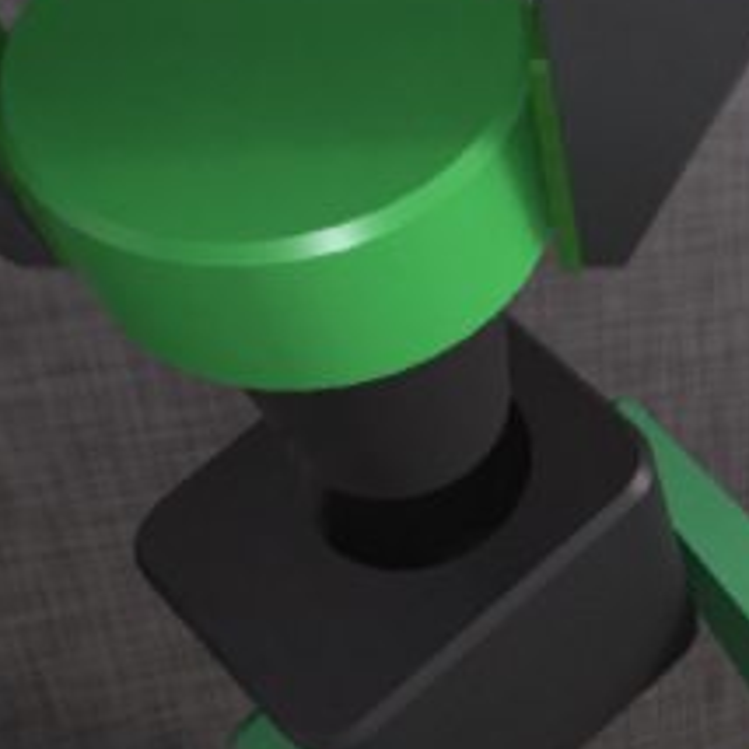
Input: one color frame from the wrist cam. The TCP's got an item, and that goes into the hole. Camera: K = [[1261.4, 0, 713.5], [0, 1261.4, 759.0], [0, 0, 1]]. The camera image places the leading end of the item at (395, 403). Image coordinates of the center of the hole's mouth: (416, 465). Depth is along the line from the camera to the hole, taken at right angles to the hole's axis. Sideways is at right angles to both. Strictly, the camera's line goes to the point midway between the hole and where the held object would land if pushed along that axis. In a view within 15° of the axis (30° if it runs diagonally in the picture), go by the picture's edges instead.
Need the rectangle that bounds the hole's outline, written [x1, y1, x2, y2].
[301, 365, 532, 570]
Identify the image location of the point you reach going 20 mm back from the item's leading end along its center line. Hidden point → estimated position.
(341, 254)
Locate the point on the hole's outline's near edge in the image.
(467, 553)
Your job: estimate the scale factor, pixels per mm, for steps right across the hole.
8.4
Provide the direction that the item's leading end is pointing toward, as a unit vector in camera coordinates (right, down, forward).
[0.00, 0.37, 0.93]
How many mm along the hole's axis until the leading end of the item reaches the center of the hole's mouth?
22 mm
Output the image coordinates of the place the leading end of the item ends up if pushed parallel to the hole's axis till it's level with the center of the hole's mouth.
(462, 517)
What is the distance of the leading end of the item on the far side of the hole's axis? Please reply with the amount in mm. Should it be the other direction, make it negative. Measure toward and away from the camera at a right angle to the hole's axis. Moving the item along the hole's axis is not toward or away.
-10
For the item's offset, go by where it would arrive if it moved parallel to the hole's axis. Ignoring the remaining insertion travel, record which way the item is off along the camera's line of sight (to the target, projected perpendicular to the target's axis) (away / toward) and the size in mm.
Toward, 10 mm
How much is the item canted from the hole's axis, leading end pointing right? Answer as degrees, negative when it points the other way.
-6.6
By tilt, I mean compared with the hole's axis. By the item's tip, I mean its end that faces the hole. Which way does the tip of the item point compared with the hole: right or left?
Left
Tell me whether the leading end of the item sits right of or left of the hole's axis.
Right
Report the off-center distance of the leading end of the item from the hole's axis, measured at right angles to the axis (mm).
10
